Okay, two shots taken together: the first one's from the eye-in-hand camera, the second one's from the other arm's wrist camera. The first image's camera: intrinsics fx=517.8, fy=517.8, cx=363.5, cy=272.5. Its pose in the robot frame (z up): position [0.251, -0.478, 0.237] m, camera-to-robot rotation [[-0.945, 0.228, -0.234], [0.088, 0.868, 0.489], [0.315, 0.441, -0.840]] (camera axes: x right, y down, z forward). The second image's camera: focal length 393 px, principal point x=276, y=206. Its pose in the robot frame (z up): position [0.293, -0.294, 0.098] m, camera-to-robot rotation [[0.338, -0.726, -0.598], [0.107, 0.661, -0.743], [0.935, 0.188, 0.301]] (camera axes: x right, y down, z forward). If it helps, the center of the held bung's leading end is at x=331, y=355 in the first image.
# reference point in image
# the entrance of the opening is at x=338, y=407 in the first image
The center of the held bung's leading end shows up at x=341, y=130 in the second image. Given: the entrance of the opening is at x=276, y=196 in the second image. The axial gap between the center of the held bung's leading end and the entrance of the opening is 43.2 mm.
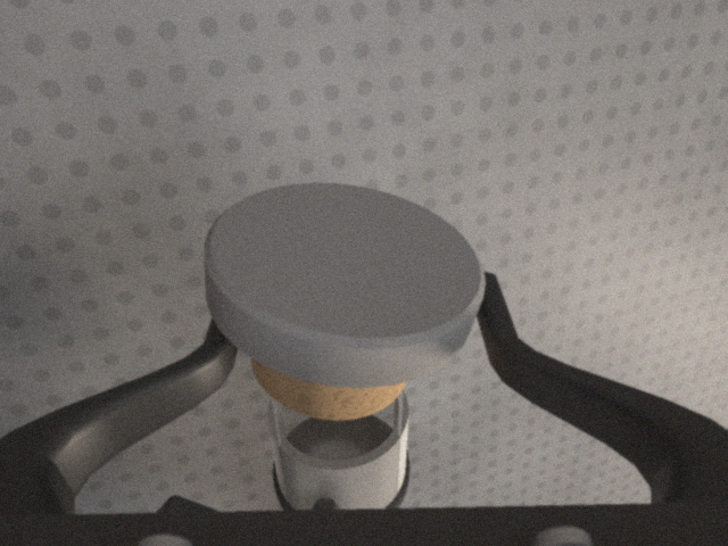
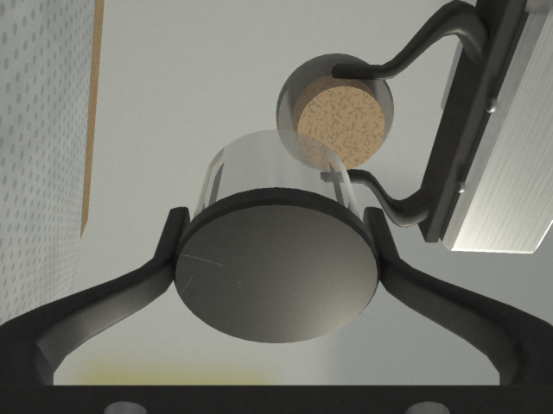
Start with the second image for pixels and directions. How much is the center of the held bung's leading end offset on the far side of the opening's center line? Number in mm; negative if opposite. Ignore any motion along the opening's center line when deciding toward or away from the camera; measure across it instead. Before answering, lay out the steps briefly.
The second image: leading end at x=341, y=130, opening at x=276, y=196
The first image: leading end at x=331, y=355, opening at x=338, y=407
Let g be the gap along the axis, d the offset away from the second image's camera, and s the offset to the right in the second image
s ≈ 22.5 mm
In the second image it looks 23.8 mm out along the axis: 0.58 g - 0.8 d + 0.15 s = 23.8
In the first image it looks -0.8 mm across the axis (right is positive): 0.96 d - 0.28 s = -0.8
Solving: g = 43.1 mm, d = 5.7 mm
Answer: 5.7
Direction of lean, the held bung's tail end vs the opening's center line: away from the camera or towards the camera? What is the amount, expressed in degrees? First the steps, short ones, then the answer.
Leading end at x=341, y=130
20 mm back along its center line: x=333, y=116
If it were straight, that would be at x=334, y=108
The difference has a component of 7.4 px away from the camera
At about 2.31 px/mm, that's 7.4 / 2.31 = 3.2 mm
Its tail end leans asin(3.2 / 20) = 9° that way, so its leading end points towards the camera
Answer: 9 deg away
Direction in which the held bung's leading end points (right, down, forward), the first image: [-0.15, 0.80, 0.58]
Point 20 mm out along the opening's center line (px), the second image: x=276, y=159
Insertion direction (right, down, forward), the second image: [0.00, 0.60, -0.80]
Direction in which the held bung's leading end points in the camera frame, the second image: [0.00, 0.46, -0.89]
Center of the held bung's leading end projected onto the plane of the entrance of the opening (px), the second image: x=361, y=201
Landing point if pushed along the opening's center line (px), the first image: x=339, y=481
